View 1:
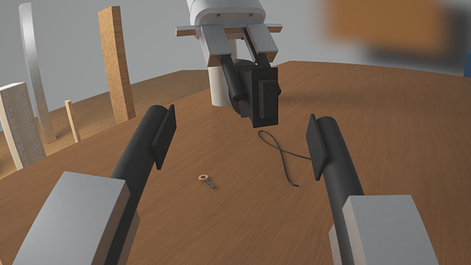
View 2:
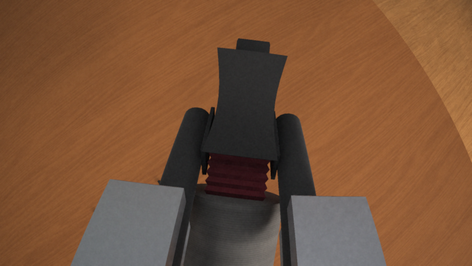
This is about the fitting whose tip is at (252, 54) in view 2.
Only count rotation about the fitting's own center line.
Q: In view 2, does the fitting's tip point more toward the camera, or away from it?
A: away
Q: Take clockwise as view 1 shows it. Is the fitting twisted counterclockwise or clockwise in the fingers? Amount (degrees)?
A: 0°
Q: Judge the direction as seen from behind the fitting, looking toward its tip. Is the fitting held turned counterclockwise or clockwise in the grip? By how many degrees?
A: 0°
